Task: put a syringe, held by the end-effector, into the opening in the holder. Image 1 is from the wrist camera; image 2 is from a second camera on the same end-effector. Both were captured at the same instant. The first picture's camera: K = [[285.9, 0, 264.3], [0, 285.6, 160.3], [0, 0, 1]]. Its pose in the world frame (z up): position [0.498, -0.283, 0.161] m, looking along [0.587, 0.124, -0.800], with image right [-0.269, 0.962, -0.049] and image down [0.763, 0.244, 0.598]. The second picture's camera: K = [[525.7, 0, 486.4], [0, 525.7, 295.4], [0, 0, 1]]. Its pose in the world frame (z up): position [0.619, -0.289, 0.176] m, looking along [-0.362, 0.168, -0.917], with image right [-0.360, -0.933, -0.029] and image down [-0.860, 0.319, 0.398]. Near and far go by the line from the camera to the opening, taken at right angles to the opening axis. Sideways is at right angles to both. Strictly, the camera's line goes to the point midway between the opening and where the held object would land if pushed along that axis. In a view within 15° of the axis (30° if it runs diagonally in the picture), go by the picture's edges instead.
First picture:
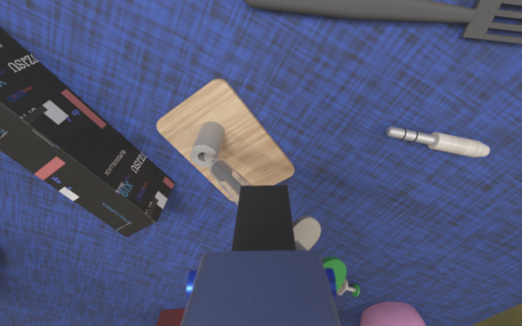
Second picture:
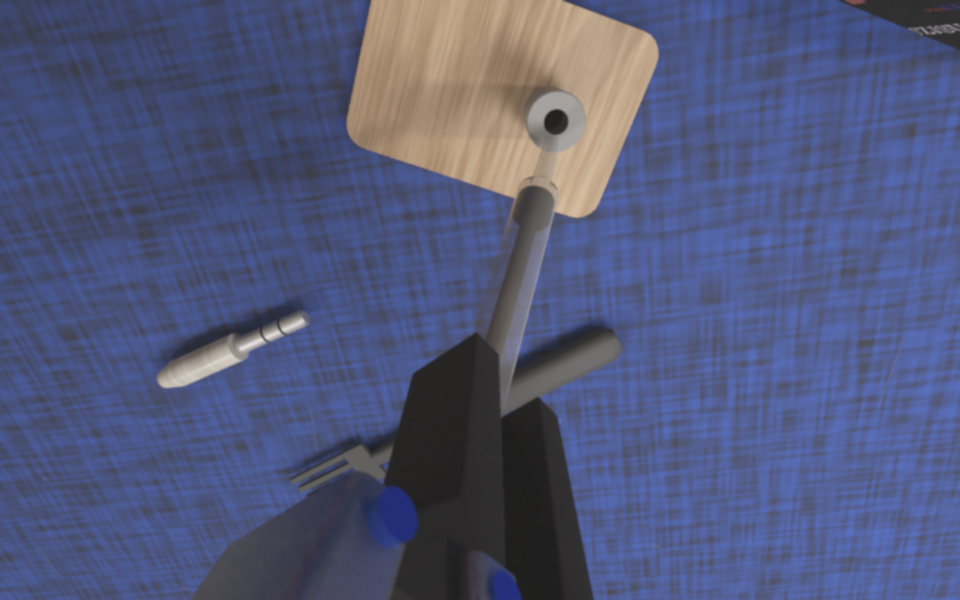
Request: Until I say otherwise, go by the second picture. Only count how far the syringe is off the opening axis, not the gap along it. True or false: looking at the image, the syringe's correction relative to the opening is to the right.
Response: True
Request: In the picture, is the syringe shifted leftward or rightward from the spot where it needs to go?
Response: It's shifted leftward.
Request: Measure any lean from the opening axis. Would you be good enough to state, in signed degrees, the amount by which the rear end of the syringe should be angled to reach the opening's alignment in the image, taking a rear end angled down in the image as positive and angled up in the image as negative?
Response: -30°
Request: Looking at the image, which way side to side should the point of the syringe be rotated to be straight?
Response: Left
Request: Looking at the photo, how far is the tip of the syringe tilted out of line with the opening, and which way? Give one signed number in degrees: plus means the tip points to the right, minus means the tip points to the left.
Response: 13°
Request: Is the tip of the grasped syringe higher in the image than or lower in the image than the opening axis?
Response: Lower
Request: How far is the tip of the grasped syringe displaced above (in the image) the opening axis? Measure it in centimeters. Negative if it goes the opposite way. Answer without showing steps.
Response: -0.45
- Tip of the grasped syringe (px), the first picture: (207, 155)
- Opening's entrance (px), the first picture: (203, 157)
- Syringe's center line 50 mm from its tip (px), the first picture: (240, 190)
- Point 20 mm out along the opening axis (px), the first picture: (194, 179)
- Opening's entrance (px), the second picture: (556, 122)
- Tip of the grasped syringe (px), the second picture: (553, 141)
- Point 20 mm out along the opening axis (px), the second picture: (564, 130)
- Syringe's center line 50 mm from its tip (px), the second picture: (509, 292)
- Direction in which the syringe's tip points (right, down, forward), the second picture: [0.25, -0.79, 0.56]
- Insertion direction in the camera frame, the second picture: [0.03, -0.40, 0.92]
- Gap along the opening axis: 0.30 cm
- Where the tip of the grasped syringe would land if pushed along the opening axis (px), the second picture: (552, 139)
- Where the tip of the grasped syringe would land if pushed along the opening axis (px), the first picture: (208, 152)
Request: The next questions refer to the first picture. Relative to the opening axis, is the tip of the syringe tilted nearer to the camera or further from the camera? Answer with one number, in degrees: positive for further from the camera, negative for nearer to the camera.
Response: 27
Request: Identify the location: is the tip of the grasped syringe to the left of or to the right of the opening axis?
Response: Right
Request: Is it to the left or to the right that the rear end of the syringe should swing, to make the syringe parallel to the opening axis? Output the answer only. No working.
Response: Left
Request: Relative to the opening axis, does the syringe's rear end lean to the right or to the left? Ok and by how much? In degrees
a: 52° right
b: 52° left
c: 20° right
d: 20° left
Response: c
